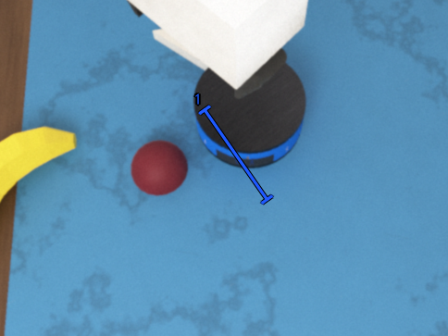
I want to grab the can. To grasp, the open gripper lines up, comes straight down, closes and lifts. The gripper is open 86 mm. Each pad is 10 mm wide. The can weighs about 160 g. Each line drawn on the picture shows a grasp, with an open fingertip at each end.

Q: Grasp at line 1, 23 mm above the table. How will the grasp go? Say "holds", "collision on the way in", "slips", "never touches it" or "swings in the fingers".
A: collision on the way in
